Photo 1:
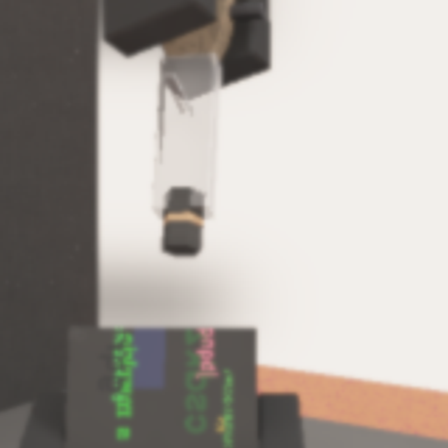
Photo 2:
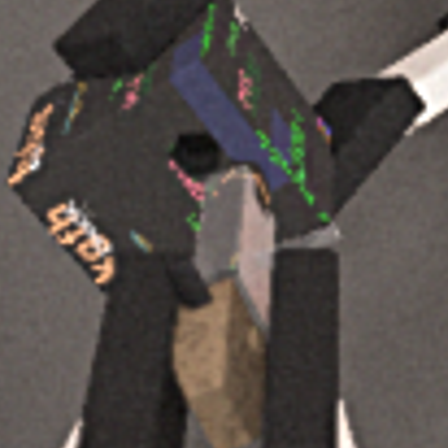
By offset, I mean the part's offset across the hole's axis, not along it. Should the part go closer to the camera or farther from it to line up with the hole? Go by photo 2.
Farther
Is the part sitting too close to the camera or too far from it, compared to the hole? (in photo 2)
Too close
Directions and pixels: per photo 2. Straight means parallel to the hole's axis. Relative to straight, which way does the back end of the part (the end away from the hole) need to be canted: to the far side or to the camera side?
Far side
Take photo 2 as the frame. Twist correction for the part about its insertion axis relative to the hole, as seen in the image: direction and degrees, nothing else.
counterclockwise 10°
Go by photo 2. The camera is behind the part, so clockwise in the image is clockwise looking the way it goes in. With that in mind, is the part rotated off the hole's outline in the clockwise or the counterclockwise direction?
It's rotated off in the clockwise direction.
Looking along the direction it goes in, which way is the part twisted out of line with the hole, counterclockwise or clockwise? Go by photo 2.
It's twisted 10° clockwise out of line.
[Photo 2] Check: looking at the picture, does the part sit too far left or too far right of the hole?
Too far right
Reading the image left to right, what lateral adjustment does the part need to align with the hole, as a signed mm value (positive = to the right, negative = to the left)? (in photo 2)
-6 mm
